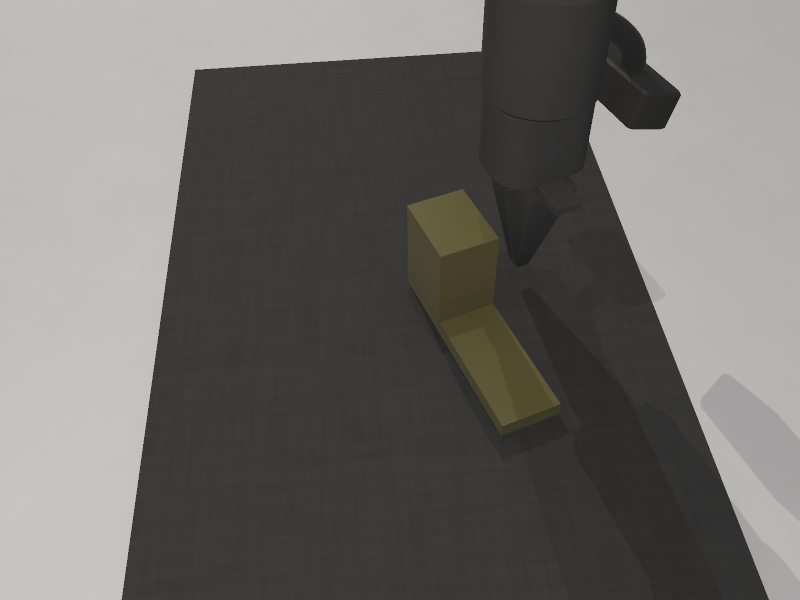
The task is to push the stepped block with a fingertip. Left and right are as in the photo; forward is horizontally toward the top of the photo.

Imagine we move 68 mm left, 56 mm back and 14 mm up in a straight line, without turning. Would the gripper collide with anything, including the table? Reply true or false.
true
